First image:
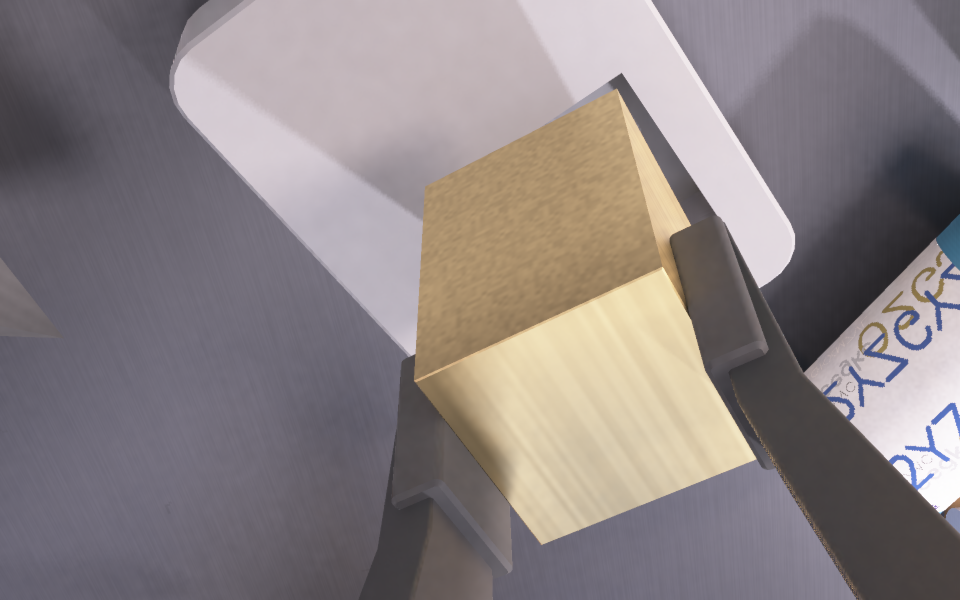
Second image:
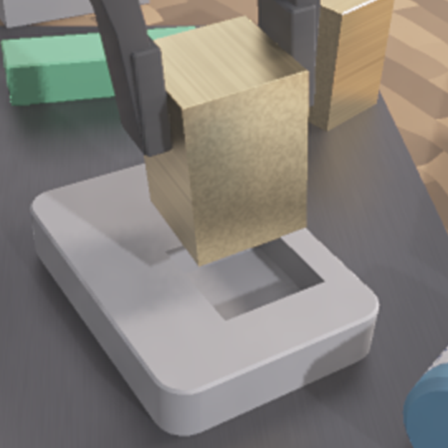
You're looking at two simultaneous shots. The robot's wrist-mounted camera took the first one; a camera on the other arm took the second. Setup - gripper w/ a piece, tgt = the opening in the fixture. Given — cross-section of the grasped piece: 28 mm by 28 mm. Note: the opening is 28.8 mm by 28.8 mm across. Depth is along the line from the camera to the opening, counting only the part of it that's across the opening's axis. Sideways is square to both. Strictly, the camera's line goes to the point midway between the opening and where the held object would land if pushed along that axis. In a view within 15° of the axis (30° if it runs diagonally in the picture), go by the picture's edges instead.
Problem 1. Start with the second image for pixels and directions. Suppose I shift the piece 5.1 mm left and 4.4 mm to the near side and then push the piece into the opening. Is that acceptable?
Not yet. That move goes the wrong way. Tilt the piece's rear end 5° right, pivoting on its leading end. Twist it 5° counterclockwise, as seen from its rear end. Move the piece 5.1 mm right and 4.4 mm to the near side. Then slide it straight in.

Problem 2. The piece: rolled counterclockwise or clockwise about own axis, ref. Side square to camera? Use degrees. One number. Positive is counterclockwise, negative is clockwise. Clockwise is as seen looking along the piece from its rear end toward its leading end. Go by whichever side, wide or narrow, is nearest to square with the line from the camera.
24

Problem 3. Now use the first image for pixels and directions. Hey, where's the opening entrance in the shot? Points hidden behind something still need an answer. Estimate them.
[587, 203]

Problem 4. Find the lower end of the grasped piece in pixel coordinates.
[568, 219]

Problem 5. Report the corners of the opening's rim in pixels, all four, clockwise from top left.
[450, 187], [621, 72], [719, 218], [558, 319]

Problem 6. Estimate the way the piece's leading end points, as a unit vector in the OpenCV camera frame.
[-0.01, -0.57, 0.82]

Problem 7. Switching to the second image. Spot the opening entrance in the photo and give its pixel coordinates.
[244, 266]

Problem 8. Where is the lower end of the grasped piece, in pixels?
[226, 214]

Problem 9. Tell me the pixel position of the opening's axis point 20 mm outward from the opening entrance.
[249, 199]

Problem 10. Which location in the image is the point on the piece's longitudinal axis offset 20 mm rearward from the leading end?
[221, 143]

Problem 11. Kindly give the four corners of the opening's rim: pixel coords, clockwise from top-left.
[165, 251], [261, 218], [325, 281], [225, 321]

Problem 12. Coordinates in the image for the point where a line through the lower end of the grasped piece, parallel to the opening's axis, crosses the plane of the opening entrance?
[225, 253]

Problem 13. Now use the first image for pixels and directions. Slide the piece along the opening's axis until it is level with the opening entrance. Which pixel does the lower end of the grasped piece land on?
[553, 178]
